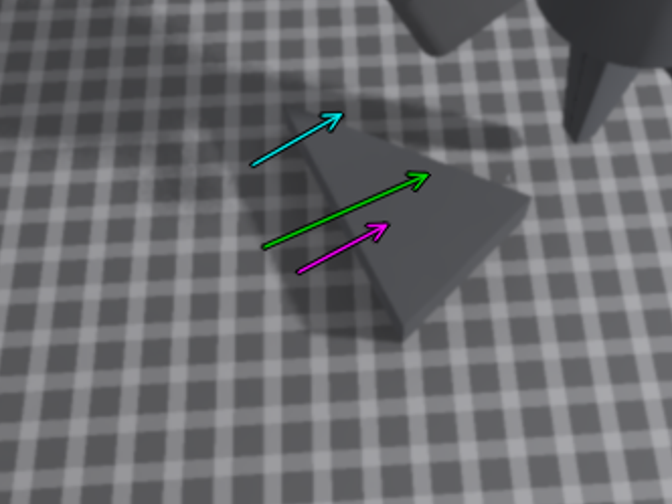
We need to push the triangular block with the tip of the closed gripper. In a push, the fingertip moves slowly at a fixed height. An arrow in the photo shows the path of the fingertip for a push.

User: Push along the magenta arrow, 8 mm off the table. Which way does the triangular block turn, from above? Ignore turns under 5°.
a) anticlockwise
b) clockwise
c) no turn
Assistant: c
